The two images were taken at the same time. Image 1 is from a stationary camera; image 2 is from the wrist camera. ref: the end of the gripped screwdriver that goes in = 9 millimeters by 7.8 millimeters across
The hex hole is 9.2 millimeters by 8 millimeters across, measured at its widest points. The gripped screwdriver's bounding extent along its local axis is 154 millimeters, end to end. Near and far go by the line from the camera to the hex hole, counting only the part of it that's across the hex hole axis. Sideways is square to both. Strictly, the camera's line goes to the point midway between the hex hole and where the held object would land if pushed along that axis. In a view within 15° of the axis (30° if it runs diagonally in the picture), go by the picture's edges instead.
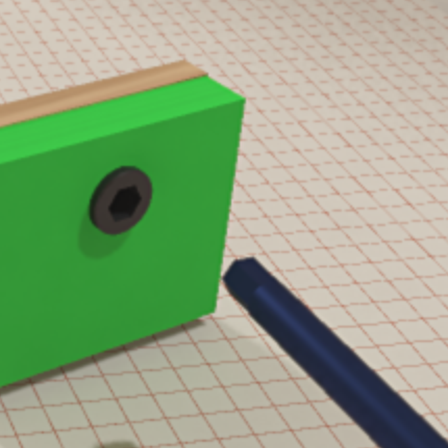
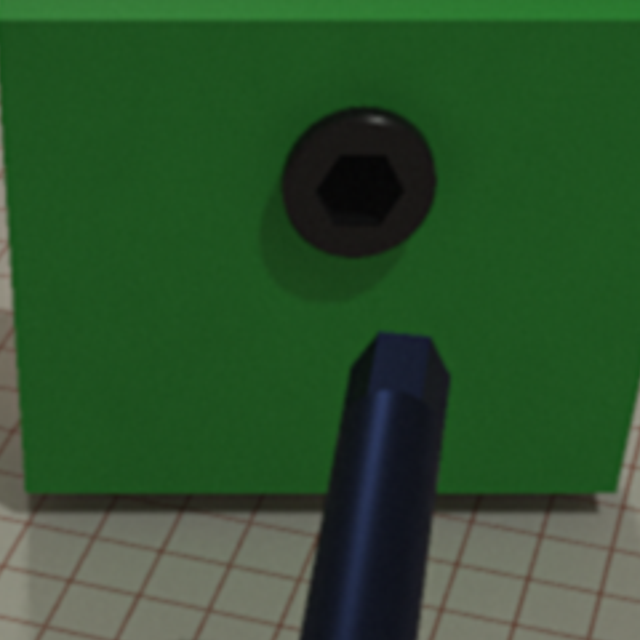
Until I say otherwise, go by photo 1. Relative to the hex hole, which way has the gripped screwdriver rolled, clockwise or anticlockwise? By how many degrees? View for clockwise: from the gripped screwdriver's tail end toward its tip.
0 degrees

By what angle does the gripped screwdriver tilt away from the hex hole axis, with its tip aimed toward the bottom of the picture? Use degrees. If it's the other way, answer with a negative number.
-7

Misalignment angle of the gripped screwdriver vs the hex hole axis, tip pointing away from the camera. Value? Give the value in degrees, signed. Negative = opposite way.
7

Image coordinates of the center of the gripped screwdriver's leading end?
[239, 273]

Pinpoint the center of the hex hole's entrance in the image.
[125, 203]

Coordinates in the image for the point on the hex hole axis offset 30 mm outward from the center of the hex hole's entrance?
[219, 272]

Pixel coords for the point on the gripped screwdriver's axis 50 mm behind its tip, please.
[400, 431]

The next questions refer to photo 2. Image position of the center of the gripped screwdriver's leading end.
[401, 367]

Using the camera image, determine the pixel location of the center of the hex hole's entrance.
[359, 191]

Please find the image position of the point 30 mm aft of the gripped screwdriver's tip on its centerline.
[366, 586]

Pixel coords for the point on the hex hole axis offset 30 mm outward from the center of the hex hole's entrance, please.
[383, 359]

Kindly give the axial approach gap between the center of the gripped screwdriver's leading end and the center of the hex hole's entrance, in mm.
34.1 mm

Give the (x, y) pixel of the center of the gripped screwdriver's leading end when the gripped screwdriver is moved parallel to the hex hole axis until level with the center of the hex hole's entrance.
[372, 174]

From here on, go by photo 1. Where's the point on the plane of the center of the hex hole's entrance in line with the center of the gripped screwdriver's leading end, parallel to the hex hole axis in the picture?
[129, 195]
